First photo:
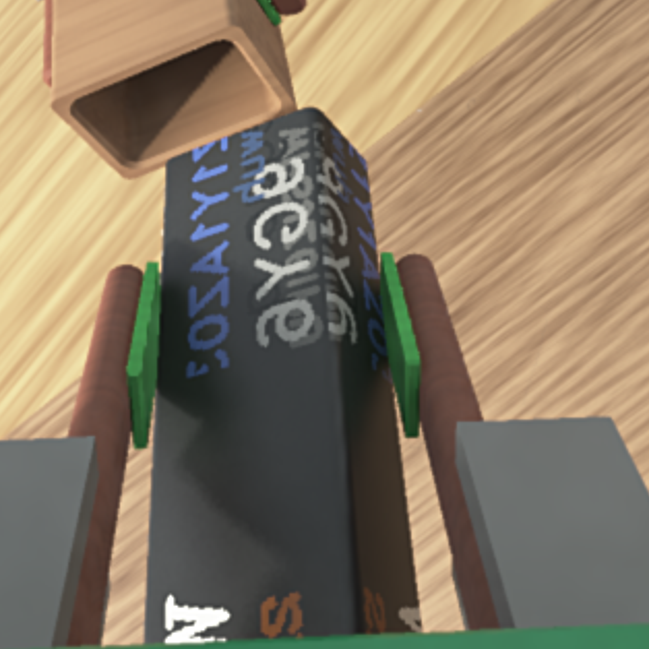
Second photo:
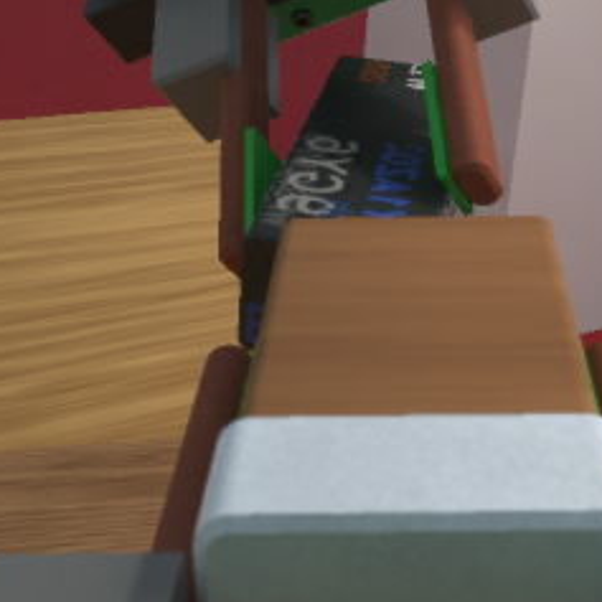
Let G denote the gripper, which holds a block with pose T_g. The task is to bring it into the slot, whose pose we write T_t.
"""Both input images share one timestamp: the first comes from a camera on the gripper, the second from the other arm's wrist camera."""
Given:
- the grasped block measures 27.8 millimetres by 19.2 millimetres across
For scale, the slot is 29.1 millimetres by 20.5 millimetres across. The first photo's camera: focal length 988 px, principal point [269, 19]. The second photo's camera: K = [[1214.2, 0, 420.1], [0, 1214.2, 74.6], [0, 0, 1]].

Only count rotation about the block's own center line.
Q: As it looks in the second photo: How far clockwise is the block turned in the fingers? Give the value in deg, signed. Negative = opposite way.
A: 28.8

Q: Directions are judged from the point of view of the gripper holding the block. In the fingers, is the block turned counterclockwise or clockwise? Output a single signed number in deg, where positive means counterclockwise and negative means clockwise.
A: 28.8
